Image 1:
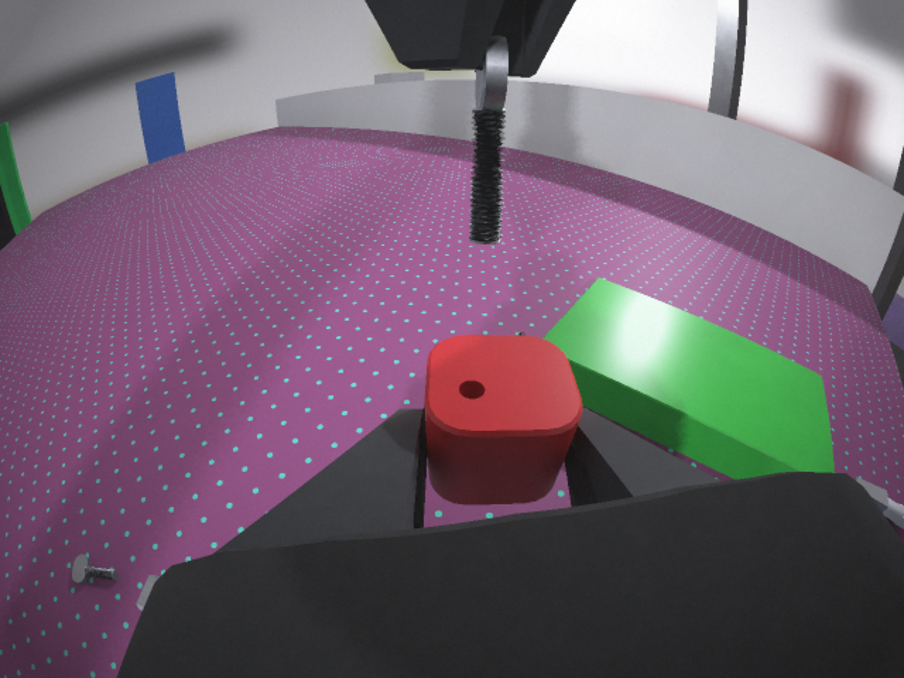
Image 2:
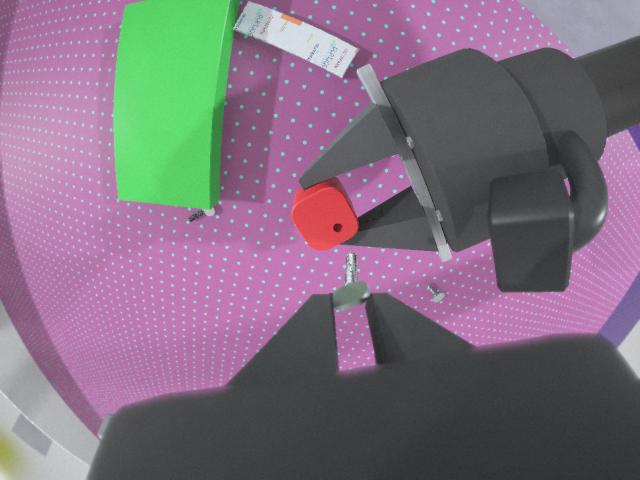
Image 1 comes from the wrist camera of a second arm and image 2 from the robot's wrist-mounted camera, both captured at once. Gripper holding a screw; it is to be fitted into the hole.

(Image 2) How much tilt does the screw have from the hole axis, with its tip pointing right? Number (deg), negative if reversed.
8.2
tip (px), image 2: [351, 257]
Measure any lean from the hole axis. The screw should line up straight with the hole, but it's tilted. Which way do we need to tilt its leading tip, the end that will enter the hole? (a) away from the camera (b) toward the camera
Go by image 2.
a
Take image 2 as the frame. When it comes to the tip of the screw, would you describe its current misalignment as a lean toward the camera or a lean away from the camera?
Toward
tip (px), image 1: [484, 240]
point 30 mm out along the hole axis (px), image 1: [482, 216]
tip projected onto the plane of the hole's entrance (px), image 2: [344, 224]
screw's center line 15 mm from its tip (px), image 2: [350, 285]
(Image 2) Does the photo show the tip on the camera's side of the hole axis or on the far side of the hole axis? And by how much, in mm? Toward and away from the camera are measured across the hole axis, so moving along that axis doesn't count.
camera's side, 1.1 mm
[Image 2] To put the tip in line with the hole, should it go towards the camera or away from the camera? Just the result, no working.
away
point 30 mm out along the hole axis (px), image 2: [344, 264]
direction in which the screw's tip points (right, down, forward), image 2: [0.12, -0.53, 0.84]
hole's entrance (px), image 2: [337, 227]
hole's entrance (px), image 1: [471, 389]
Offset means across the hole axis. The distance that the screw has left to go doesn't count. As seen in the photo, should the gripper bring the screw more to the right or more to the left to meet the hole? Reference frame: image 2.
It should bring it more to the left.
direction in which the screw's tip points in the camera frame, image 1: [-0.01, 0.88, 0.48]
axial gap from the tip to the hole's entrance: 28.1 mm
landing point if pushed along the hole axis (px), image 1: [473, 403]
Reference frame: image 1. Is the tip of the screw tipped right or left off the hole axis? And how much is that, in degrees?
right, 0.9 deg
